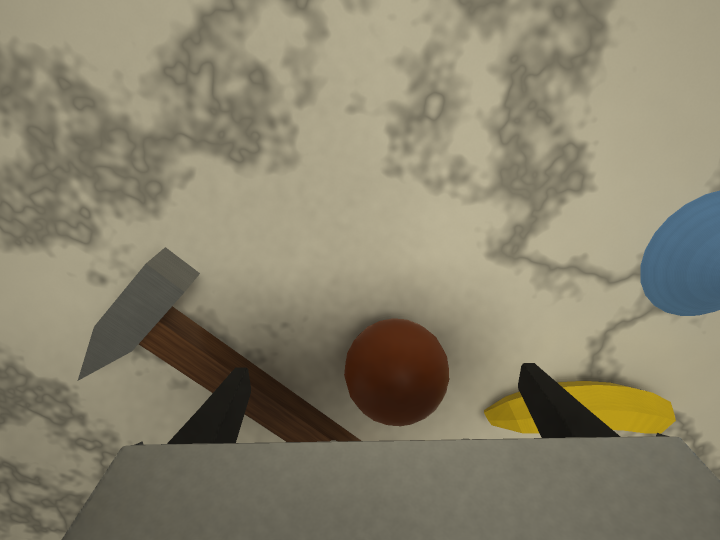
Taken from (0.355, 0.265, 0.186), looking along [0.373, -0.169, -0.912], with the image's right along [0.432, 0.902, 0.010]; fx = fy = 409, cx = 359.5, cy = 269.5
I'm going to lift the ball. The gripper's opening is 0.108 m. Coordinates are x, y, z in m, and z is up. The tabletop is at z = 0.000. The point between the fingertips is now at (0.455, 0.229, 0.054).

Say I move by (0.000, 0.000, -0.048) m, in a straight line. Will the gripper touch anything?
No
